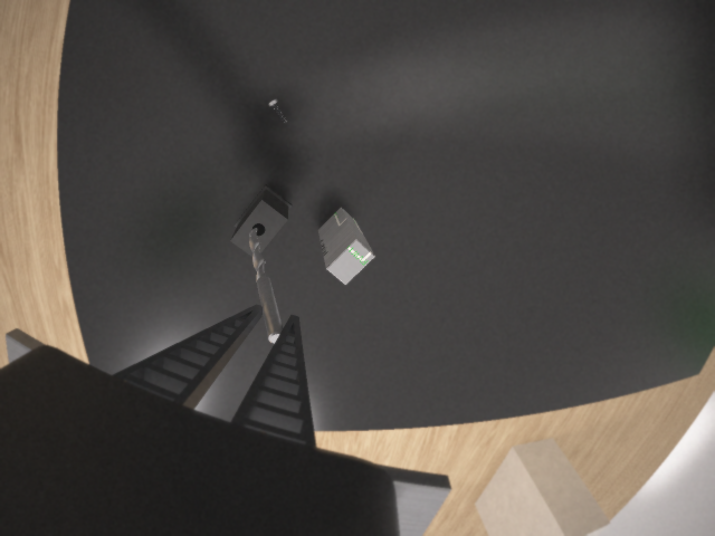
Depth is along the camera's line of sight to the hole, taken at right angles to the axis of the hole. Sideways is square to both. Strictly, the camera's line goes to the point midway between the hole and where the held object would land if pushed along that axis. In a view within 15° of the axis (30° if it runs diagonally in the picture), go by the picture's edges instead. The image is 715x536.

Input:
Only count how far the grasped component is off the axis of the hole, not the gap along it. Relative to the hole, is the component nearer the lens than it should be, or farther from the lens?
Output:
Nearer
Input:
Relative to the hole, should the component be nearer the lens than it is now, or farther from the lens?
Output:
Farther
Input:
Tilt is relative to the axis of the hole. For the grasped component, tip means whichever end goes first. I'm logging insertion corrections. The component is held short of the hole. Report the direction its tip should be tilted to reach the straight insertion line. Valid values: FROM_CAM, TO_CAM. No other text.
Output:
FROM_CAM
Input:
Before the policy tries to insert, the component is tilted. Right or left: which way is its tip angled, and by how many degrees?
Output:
Left, 14 degrees
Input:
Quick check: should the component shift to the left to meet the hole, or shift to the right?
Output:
It should shift to the right.
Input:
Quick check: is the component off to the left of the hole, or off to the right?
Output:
It's off to the left.
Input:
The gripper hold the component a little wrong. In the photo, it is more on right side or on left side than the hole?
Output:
Left side
